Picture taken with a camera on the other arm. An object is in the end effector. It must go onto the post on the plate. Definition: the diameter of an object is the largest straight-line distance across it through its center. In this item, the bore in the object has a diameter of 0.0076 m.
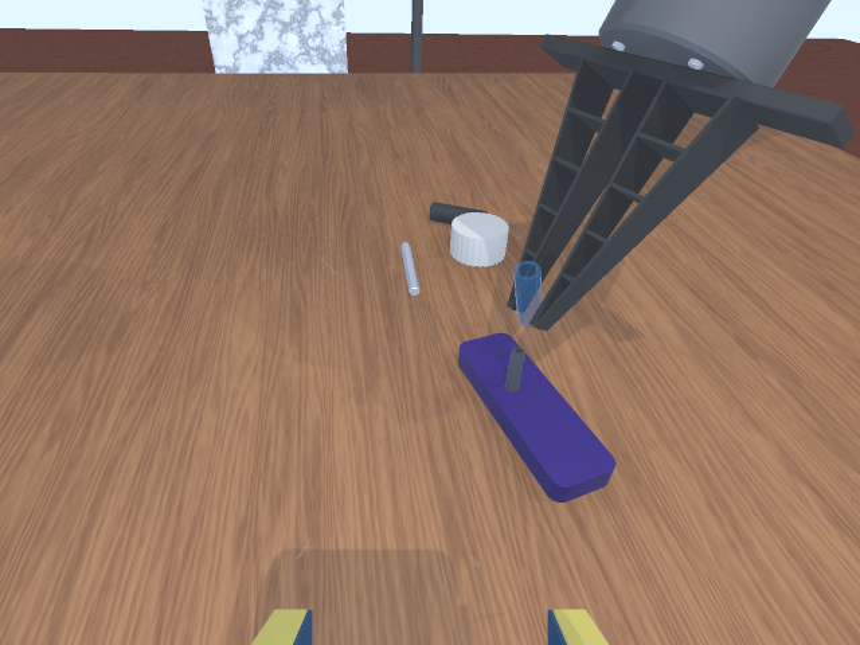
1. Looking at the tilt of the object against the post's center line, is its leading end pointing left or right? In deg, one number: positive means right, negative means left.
+9
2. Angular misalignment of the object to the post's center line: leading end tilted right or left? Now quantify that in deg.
9° right
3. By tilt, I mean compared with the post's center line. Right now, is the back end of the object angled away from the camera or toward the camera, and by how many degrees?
Toward the camera, 15 degrees
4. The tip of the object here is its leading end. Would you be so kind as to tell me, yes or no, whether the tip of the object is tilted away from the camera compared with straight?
Yes
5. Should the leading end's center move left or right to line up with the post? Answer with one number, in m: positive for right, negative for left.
-0.0022
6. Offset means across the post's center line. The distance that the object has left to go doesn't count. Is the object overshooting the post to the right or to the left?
right
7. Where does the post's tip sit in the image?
x=518, y=350
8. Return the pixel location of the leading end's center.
x=529, y=318
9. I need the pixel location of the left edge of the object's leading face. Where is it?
x=517, y=317
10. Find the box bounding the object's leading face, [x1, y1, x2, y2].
[517, 309, 542, 328]
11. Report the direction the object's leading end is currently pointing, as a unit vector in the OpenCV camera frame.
[0.17, 0.63, 0.76]
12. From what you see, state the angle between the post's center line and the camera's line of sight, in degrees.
50
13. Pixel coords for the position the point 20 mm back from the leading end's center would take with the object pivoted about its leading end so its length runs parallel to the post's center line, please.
x=537, y=281
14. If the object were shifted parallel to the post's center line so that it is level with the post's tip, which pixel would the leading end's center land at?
x=523, y=352
